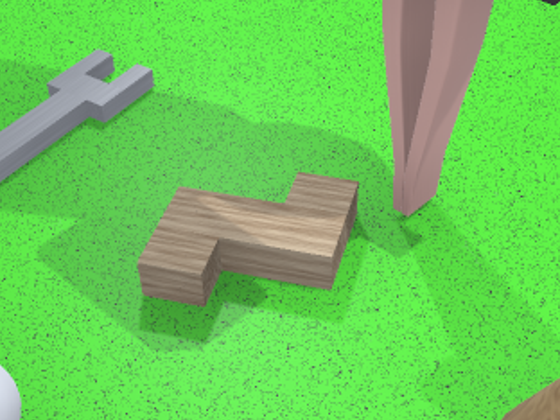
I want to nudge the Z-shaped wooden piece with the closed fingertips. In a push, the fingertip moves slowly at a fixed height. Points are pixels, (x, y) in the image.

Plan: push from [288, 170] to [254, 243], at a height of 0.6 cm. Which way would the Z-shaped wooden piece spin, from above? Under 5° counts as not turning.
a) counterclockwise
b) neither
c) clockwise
b
